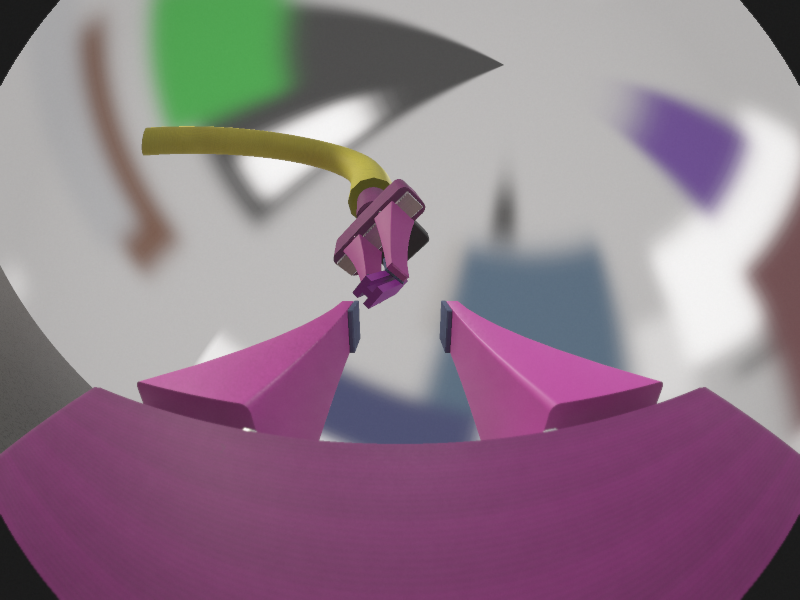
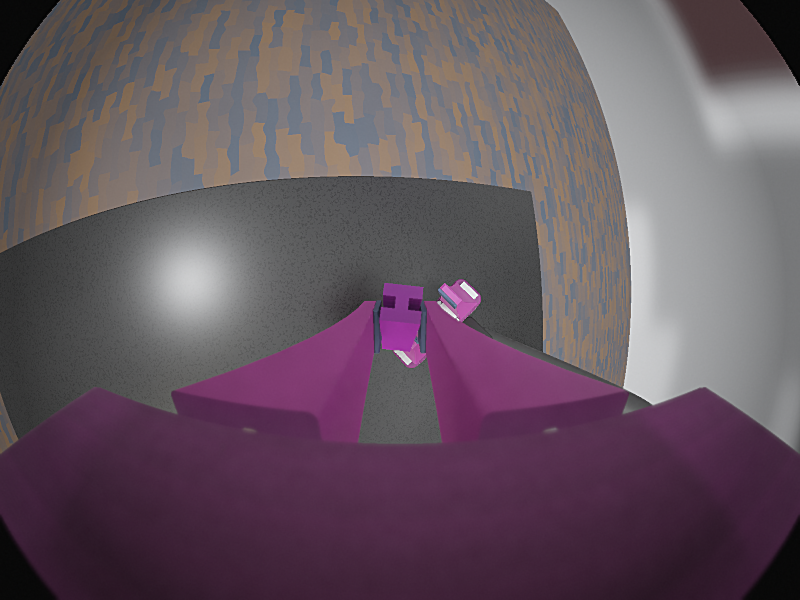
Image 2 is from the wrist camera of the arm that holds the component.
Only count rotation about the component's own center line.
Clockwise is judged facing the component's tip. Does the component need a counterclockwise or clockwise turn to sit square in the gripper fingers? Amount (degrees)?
6° clockwise
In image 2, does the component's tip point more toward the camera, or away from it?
away
